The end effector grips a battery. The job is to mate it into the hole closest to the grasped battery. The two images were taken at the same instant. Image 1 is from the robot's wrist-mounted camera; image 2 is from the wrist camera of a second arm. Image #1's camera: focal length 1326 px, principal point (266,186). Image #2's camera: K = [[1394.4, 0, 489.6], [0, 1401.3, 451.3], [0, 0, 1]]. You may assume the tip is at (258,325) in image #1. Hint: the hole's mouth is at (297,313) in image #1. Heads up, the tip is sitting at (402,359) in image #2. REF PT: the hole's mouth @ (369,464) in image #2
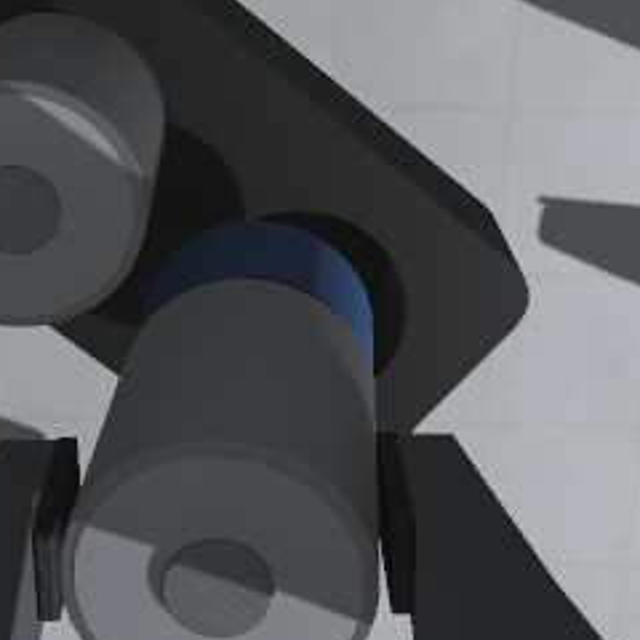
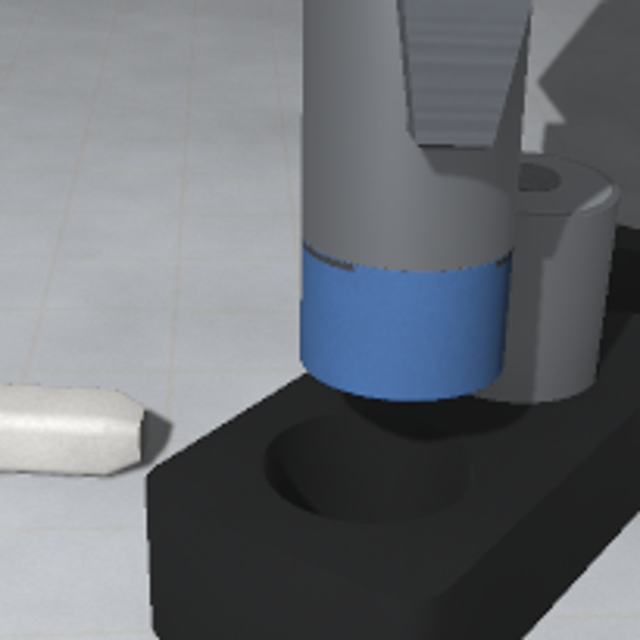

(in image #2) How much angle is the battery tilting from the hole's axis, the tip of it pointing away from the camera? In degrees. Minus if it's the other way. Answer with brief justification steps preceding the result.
If it were straight, the battery would be seen about 63° from end-on
It's seen about 67° from end-on
Its tail end leans 67 - 63 = 4° away from the camera, so its tip points toward the camera
=> -4
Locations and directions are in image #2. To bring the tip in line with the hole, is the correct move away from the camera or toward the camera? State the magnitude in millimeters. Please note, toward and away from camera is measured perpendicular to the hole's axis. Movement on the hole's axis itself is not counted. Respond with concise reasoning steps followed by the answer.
Image #2: tip at (402,359), hole at (369,464)
Image #1: tip at (258,325), hole at (297,313)
Let g be the gap along the axis, d the offset away from image #2's camera, and s the offset to the right in image #2
s ≈ 4.5 mm
In image #2 it looks 17.1 mm out along the axis: 0.85 g + 0.52 d - 0.01 s = 17.1
In image #1 it looks -5.7 mm across the axis (right is positive): -0.97 d + 0.23 s = -5.7
Solving: g = 15.9 mm, d = 6.9 mm
=> toward, 6.9 mm
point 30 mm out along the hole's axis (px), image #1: (305,406)
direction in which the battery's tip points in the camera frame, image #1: [0.06, -0.33, 0.94]
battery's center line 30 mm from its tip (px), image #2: (410,177)
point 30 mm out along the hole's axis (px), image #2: (377,295)
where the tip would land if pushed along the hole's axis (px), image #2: (397,443)
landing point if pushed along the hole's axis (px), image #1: (257,282)
